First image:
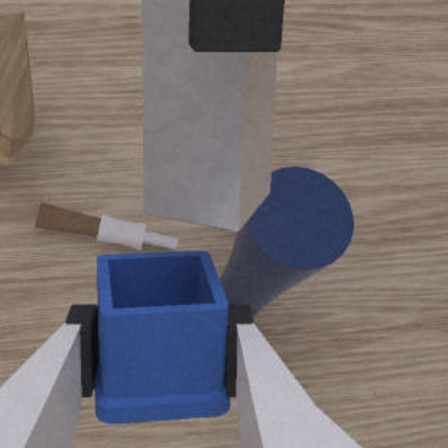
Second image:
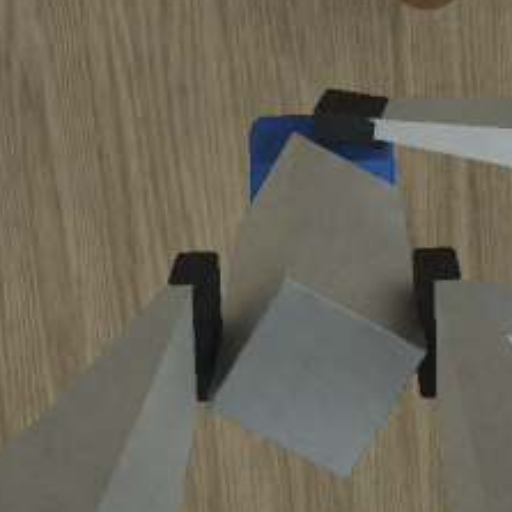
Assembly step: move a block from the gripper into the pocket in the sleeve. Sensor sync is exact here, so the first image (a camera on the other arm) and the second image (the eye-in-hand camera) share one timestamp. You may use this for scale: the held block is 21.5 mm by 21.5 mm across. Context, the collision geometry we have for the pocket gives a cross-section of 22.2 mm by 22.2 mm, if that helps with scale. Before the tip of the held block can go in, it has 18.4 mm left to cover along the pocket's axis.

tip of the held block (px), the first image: [208, 203]
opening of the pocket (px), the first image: [159, 280]
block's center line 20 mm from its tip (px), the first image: [210, 117]
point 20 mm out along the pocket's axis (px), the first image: [160, 199]
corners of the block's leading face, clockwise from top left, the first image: [144, 214], [183, 178], [270, 193], [238, 232]
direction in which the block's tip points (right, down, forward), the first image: [-0.01, 0.93, 0.37]
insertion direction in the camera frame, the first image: [-0.02, 0.93, 0.36]
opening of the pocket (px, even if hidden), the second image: [322, 228]
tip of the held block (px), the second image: [316, 209]
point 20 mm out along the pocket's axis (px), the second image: [321, 270]
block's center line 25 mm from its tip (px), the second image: [316, 267]
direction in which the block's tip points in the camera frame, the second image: [0.01, -0.21, 0.98]
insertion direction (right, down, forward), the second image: [0.02, -0.19, 0.98]
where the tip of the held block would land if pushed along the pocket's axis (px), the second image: [317, 175]
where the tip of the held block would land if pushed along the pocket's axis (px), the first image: [206, 276]
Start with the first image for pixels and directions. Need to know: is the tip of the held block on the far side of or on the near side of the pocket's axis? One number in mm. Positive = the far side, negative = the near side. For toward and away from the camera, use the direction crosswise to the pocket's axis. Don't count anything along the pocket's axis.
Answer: 2.1
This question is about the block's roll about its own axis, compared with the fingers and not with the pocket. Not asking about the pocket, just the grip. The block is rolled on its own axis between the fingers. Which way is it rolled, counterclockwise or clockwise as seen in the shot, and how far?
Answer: Clockwise, 31°
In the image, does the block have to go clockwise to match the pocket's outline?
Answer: No.
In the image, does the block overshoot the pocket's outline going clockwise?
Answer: Yes.
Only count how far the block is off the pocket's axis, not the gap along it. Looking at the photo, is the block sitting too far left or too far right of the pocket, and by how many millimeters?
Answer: Too far right, 10.7 mm
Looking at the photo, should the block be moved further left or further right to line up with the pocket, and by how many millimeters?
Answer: Further left, 10.7 mm
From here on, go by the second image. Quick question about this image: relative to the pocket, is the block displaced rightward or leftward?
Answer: It's displaced leftward.
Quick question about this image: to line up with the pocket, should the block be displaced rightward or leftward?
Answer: It should be displaced rightward.
